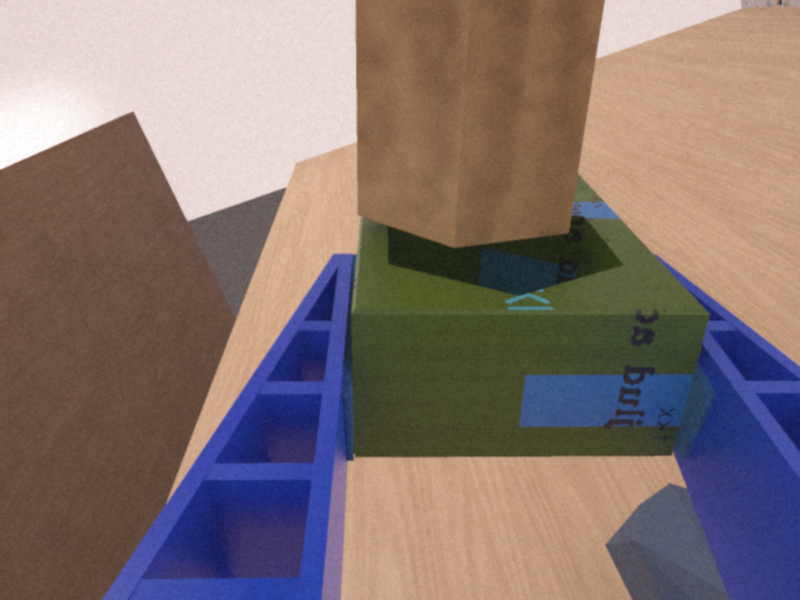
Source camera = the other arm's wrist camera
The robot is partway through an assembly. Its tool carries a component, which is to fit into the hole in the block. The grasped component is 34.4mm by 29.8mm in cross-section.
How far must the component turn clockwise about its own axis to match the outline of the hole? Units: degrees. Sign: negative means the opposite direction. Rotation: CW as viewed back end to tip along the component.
-11

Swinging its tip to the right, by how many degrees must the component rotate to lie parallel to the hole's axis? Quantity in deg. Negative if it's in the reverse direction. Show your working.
Tip at (465, 203)
20 mm back along its center line: (476, 65)
If it were straight, that would be at (474, 65)
The difference has a component of 1.3 px to the right
At about 7.28 px/mm, that's 1.3 / 7.28 = 0.2 mm
Its back end leans asin(0.2 / 20) = 1° that way, so its tip points to the left
Answer: 1

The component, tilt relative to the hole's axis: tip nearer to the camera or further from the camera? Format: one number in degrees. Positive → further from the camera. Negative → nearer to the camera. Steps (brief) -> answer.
Tip at (465, 203)
20 mm back along its center line: (476, 65)
If it were straight, that would be at (474, 65)
The difference has a component of 0.2 px nearer to the camera
At about 1.01 px/mm, that's 0.2 / 1.01 = 0.2 mm
Its back end leans asin(0.2 / 20) = 1° that way, so its tip points further from the camera
Answer: 1

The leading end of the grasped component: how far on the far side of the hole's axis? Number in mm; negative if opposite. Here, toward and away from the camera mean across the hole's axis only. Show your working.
Tip at (465, 203), hole at (496, 238)
Gap along the axis ≈ 2.5 mm
Pushed straight in, it lands at (464, 219)
Its miss has a component of 17.4 px further from the camera
Scale that way ≈ 2.42 px/mm
Offset = 17.4 / 2.42 = 7.2 mm
Answer: 7.2

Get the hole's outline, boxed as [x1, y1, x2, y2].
[387, 200, 618, 291]

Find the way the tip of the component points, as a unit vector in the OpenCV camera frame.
[-0.02, 0.88, 0.47]

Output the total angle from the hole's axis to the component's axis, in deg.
1°
